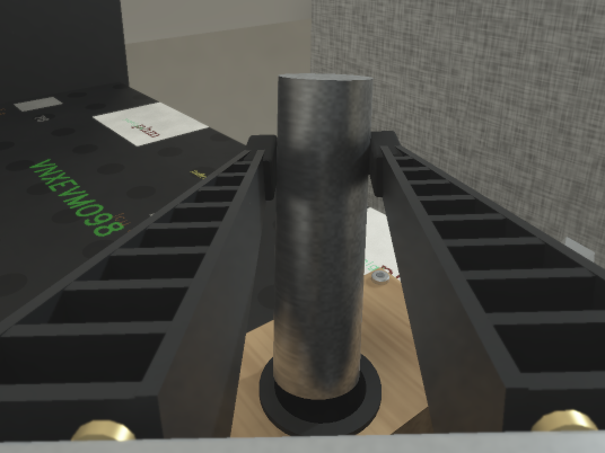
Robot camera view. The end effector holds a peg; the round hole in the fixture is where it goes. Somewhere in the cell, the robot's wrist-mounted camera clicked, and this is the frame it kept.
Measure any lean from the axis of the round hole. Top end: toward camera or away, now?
away

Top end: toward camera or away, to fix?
toward

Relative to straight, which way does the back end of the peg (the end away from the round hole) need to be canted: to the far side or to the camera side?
Camera side

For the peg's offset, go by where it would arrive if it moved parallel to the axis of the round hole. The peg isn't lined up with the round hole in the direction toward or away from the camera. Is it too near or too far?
Too far

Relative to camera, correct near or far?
Near

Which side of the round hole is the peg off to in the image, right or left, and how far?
Left, 1.3 mm

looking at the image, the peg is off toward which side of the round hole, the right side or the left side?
the left side

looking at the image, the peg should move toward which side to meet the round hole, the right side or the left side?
the right side
